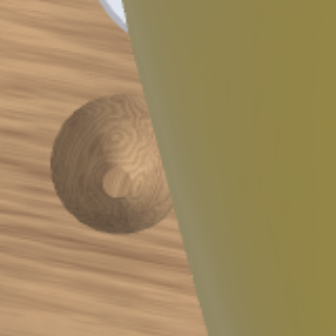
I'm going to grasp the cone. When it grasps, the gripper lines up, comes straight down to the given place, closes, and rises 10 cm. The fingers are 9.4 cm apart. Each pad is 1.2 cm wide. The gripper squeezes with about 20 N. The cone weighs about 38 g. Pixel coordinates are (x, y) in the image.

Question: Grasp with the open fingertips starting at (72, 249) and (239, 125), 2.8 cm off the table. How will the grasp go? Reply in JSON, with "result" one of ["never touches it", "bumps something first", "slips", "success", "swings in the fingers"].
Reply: {"result": "slips"}
